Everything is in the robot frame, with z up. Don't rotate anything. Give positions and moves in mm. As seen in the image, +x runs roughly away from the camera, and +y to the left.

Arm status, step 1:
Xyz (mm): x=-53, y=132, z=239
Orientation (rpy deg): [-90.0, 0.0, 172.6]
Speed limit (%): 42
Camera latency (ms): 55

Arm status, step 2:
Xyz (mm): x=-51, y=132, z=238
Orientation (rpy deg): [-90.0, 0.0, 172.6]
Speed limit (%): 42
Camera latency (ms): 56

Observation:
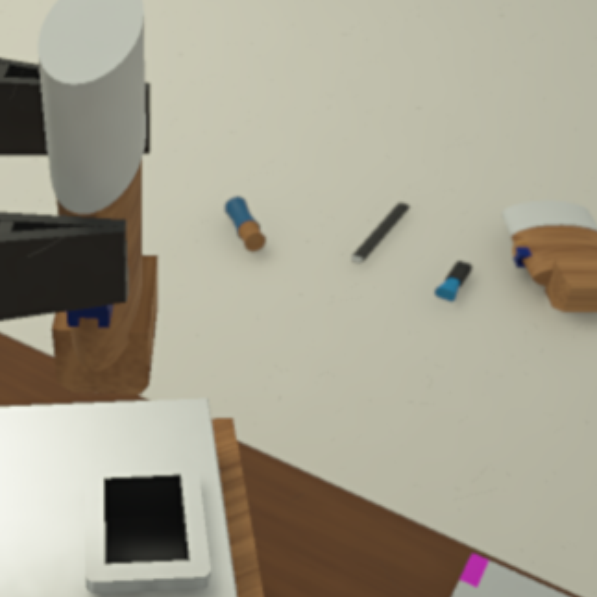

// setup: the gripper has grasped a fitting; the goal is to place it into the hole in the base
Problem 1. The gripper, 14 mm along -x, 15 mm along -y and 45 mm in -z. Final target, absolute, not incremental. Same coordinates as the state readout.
x=-65, y=117, z=193
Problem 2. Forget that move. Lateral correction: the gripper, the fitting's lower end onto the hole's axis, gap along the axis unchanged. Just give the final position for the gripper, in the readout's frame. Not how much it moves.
x=-51, y=124, z=238
